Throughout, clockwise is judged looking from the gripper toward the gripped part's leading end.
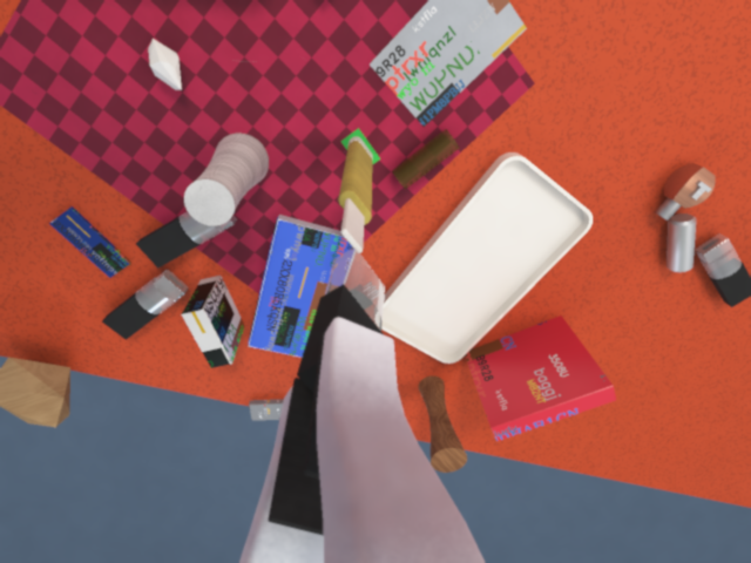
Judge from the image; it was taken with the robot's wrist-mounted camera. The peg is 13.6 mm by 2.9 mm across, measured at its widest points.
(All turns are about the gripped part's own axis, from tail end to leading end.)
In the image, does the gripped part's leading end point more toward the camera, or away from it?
away

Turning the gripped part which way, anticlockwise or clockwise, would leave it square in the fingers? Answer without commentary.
anticlockwise
